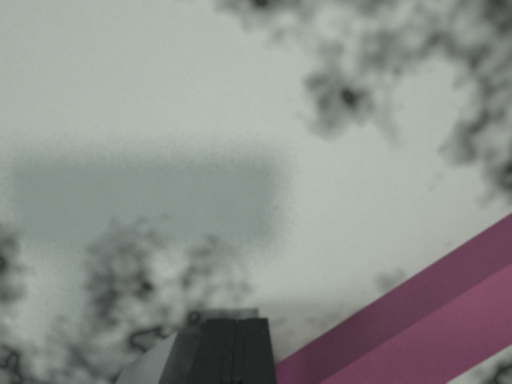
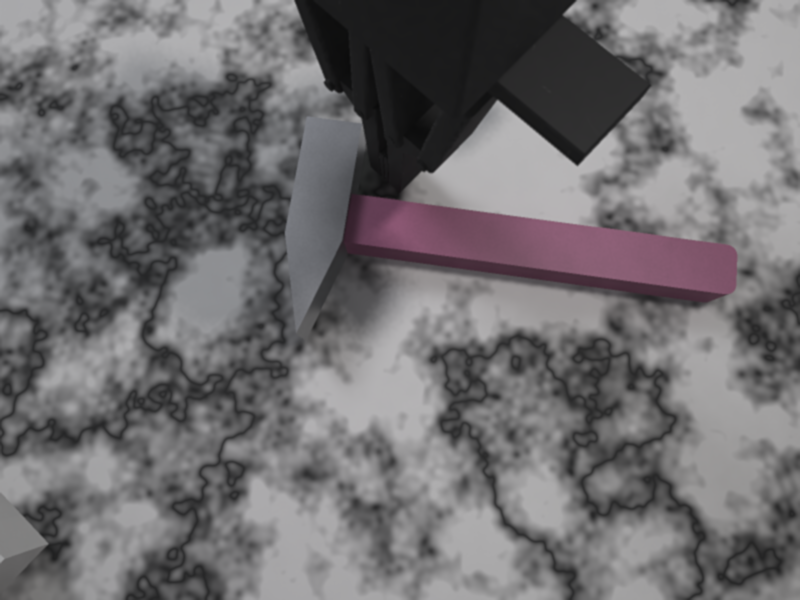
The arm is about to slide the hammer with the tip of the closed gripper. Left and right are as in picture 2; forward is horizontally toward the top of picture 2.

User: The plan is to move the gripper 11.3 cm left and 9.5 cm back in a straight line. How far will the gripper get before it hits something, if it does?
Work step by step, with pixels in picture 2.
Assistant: Path of the gripper's tip: (399, 165) to (124, 383)
Height above the table: 1.0 cm to 1.0 cm
After 0.7 cm, a finger hits the hammer at (354, 163).
Answer: About 0.7 cm
